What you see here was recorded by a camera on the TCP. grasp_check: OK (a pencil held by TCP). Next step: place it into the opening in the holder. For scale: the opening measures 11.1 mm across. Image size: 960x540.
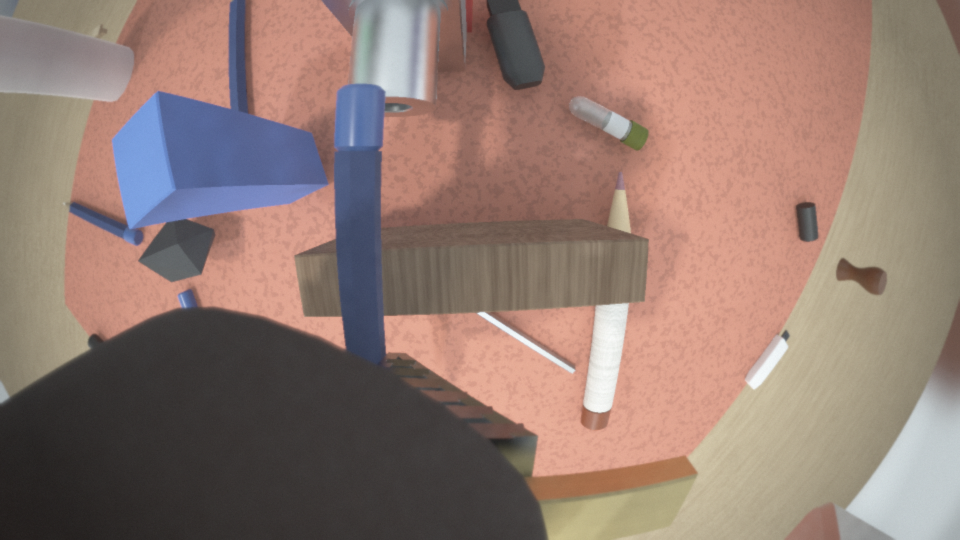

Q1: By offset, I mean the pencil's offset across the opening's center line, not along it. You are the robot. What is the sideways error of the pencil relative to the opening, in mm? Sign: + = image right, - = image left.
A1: -8 mm
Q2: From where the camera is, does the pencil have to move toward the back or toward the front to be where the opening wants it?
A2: back
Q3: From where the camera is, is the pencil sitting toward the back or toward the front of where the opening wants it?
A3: front
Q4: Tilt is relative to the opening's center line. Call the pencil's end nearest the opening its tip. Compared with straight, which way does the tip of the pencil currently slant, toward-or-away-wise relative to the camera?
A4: Toward the camera
